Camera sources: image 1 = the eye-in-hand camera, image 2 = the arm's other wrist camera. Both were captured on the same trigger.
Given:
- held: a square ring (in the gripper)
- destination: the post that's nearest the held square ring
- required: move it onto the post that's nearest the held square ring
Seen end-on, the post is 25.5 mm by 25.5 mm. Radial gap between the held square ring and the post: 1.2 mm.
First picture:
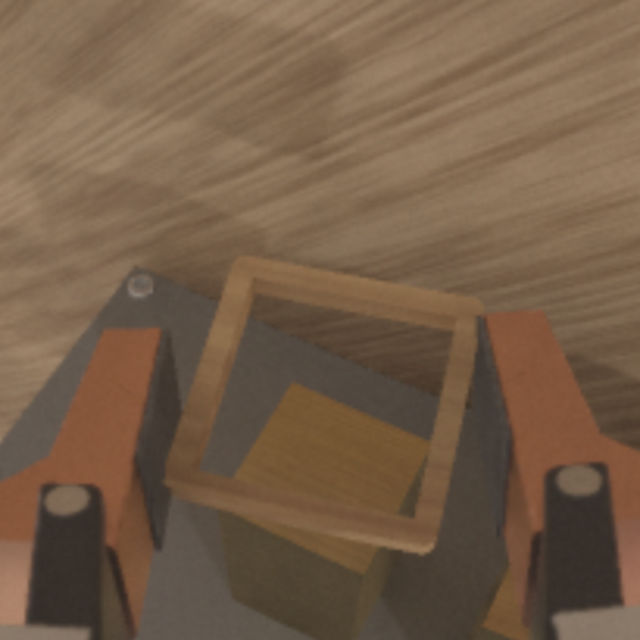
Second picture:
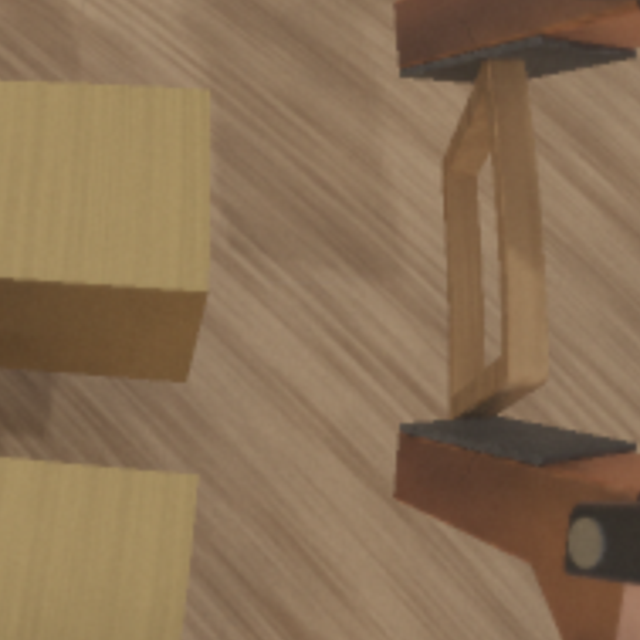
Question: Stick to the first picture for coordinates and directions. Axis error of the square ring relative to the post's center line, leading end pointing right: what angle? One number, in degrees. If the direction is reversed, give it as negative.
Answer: +3
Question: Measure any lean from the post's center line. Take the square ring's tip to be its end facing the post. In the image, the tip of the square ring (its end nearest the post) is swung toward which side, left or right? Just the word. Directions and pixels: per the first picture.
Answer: right
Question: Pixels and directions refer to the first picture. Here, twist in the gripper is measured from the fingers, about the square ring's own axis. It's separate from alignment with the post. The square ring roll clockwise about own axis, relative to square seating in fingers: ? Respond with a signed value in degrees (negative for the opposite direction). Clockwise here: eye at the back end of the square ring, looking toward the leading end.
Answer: +15
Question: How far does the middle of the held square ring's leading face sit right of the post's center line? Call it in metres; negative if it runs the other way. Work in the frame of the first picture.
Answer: -0.0002
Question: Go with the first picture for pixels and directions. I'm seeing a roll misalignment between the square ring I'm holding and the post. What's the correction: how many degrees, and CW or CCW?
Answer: 13° CW
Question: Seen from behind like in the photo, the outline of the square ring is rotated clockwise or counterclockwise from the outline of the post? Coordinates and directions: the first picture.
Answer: counterclockwise
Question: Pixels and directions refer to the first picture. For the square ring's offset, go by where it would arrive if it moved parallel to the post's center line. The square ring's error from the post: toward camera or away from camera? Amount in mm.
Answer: Toward camera, 4.7 mm.
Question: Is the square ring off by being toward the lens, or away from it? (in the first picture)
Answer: Toward the lens, 4.7 mm.
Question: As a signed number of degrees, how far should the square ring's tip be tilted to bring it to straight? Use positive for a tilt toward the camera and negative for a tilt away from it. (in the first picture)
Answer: +6°
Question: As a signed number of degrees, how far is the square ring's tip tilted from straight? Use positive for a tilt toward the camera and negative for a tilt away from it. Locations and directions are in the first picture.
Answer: -6°
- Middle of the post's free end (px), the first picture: (326, 474)
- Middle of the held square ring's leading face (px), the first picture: (329, 405)
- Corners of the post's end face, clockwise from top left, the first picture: (292, 381), (432, 442), (363, 575), (216, 504)
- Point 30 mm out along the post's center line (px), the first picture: (332, 384)
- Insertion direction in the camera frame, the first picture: [0.02, 0.72, 0.70]
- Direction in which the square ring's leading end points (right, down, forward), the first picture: [0.09, 0.64, 0.77]
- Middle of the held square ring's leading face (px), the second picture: (471, 254)
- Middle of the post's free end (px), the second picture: (200, 241)
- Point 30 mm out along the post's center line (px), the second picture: (438, 258)
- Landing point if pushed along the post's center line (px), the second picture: (203, 236)
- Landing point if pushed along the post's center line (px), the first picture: (323, 501)
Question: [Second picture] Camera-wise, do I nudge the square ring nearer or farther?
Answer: farther
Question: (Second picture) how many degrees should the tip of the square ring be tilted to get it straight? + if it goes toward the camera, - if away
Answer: +6°
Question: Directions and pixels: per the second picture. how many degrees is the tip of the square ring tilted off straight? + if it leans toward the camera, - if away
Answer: -6°
